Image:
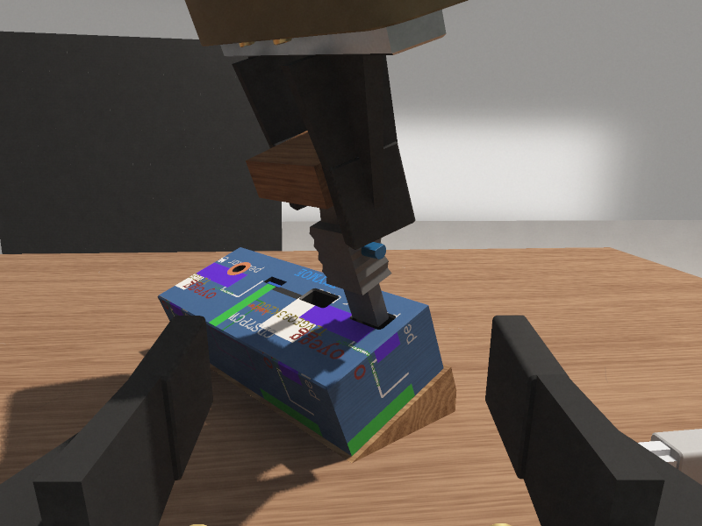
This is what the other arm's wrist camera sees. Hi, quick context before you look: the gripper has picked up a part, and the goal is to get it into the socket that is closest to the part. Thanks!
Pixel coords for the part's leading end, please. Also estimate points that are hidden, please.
(370, 318)

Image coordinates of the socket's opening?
(372, 317)

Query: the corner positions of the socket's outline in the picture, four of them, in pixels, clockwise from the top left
(350, 317), (364, 306), (394, 317), (380, 328)

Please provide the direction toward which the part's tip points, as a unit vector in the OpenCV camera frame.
[0.26, 0.85, 0.45]

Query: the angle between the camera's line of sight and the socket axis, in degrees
57.1

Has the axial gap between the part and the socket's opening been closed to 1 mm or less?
yes

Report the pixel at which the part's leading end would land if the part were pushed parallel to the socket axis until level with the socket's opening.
(370, 318)

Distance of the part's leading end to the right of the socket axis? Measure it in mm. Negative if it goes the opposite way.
-0.7

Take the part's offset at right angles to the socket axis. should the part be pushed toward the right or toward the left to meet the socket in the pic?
toward the right

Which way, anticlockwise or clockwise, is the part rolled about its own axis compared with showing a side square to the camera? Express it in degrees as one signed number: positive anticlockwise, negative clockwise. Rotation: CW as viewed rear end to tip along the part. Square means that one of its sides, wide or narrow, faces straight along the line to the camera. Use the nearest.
35.9

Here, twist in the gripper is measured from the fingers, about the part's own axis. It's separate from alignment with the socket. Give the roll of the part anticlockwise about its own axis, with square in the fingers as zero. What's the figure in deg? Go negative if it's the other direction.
16.9

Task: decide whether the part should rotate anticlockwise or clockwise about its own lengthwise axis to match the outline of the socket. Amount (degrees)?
0.0 degrees

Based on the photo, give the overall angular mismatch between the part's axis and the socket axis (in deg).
0.0
